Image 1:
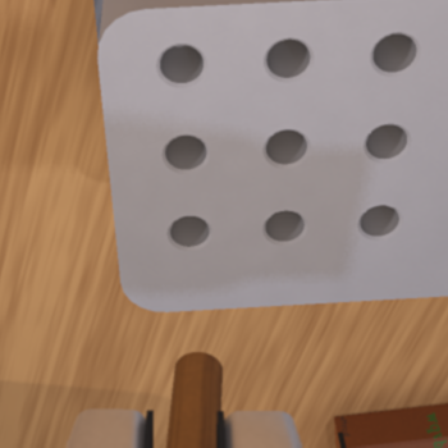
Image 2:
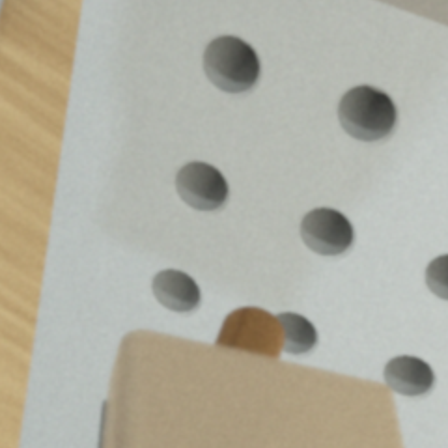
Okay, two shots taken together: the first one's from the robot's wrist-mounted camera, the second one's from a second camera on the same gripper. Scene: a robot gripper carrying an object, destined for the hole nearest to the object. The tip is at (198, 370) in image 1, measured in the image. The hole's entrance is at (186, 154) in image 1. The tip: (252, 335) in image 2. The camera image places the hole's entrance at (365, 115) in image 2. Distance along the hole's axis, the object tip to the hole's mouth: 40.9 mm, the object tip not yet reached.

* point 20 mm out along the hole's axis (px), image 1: (191, 240)
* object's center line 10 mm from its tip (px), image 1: (193, 440)
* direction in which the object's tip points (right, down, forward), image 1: [0.06, -0.47, 0.88]
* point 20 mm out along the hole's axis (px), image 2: (324, 213)
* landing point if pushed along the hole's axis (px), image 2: (351, 110)
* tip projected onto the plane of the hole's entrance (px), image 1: (185, 163)
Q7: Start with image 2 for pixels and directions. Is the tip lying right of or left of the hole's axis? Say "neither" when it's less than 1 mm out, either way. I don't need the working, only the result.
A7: left
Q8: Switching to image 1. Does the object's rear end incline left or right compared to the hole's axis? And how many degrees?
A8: 6° left
